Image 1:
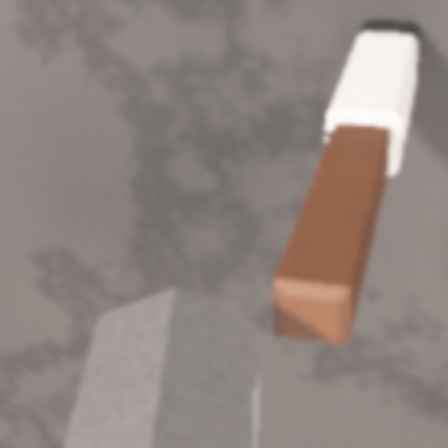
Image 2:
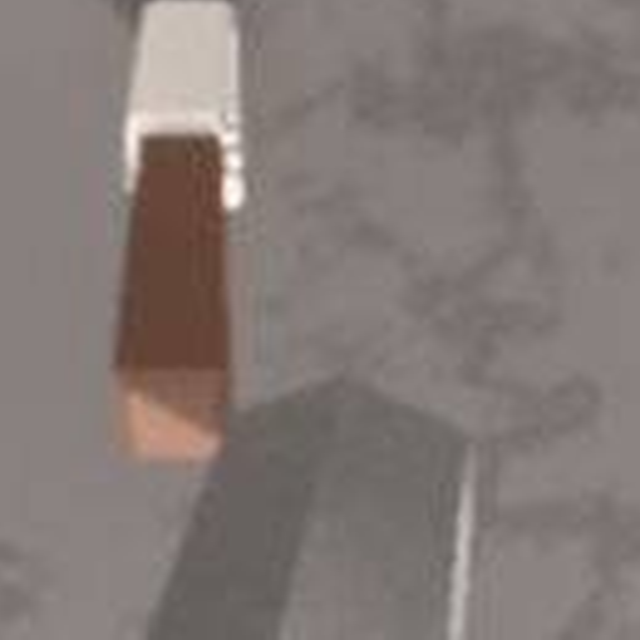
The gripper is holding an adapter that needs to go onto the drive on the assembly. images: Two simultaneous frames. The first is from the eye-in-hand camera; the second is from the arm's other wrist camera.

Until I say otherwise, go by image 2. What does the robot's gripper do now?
Swing the adapter's tail end 13° right, pivoting on its leading end. Shift the adapter 13.4 mm left and 1.3 mm to the far side. Then push it straight on.
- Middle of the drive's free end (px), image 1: [308, 319]
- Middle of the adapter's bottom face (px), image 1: [179, 350]
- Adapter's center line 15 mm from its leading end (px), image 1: [168, 438]
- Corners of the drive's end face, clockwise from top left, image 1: [276, 290], [342, 298], [340, 346], [276, 338]
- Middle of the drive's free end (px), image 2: [173, 424]
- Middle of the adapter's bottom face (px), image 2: [350, 473]
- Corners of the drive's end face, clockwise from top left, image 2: [120, 386], [219, 387], [226, 459], [130, 459]
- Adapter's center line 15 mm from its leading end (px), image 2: [322, 602]
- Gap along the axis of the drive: 8.6 mm
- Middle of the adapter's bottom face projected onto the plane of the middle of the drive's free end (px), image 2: [339, 409]
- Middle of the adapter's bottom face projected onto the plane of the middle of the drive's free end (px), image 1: [200, 309]
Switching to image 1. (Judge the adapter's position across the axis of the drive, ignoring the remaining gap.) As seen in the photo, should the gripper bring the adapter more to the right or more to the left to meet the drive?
It should bring it more to the right.
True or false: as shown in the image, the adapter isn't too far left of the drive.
False
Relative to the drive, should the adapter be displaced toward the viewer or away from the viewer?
Toward the viewer
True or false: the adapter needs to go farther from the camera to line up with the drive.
False
